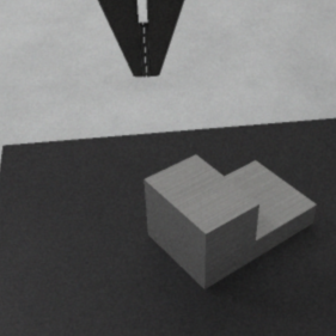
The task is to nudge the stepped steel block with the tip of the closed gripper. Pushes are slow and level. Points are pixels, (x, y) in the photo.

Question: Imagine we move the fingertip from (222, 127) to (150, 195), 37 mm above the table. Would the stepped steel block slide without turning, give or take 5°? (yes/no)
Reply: no
